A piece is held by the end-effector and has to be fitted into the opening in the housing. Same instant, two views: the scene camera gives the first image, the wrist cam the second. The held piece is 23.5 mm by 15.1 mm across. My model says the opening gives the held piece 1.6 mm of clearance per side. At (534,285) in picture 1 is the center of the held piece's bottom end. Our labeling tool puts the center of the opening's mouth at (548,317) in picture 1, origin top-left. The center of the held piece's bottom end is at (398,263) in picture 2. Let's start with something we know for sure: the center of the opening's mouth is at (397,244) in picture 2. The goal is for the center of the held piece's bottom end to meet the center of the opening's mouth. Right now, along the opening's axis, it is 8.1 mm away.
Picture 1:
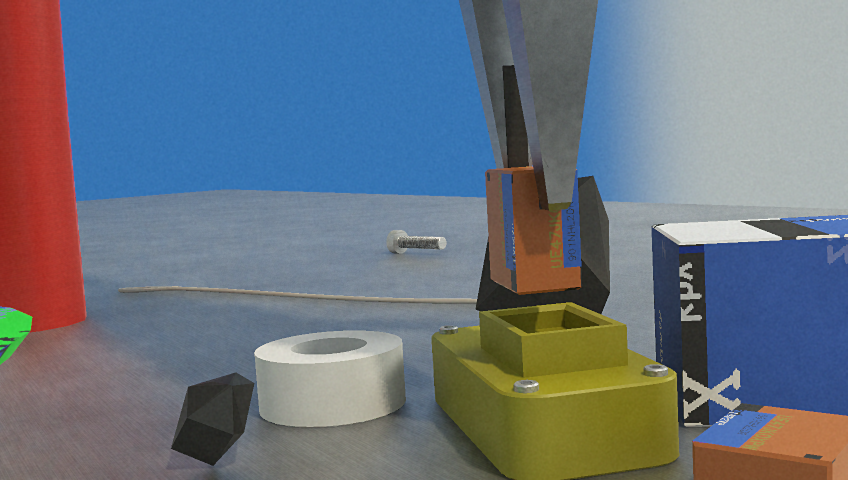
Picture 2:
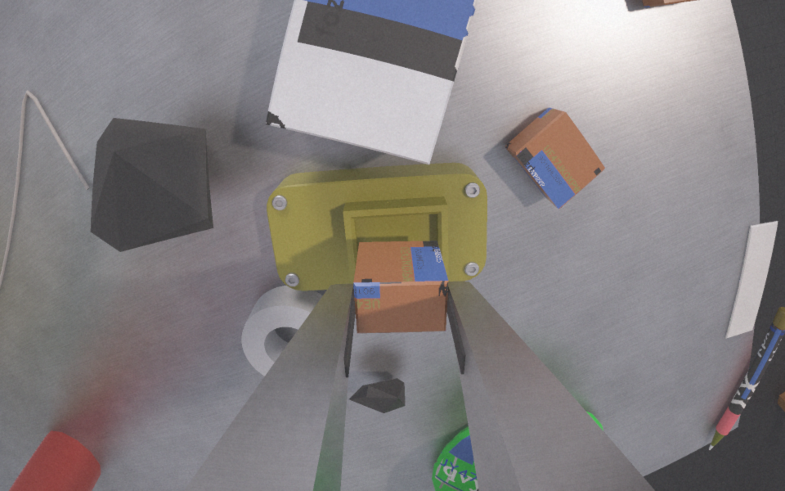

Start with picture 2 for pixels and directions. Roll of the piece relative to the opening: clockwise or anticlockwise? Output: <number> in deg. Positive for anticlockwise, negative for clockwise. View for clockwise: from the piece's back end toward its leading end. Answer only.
-3
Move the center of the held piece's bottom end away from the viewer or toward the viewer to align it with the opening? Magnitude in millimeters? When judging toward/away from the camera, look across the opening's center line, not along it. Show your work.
Picture 2: leading end at (398,263), opening at (397,244)
Picture 1: leading end at (534,285), opening at (548,317)
Let g be the gap along the axis, d the offset away from picture 2's camera, and s the offset to the right in picture 2
s ≈ 0.0 mm
In picture 2 it looks 5.9 mm out along the axis: 0.39 g + 0.92 d = 5.9
In picture 1 it looks 7.7 mm out along the axis: 0.98 g - 0.07 d - 0.18 s = 7.7
Solving: g = 8.1 mm, d = 3.0 mm
=> Toward, 3.0 mm
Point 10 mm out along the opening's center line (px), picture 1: (546,275)
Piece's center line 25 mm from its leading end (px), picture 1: (529,178)
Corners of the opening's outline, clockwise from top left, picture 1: (494,312), (564,305), (607,323), (530,332)
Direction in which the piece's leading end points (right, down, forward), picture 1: [0.06, 0.99, 0.11]
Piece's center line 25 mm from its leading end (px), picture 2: (401,304)
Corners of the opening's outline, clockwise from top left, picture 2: (353,220), (438,214), (439,267), (358,272)
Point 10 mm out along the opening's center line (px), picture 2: (398,256)
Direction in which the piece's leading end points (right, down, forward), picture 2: [-0.01, -0.39, 0.92]
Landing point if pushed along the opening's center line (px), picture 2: (397,252)
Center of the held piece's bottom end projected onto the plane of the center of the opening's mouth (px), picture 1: (536,319)
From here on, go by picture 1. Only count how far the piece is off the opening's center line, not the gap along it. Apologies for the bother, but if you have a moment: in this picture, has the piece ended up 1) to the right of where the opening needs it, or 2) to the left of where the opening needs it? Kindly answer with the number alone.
2
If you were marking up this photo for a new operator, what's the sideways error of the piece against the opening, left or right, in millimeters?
Left, 2.9 mm
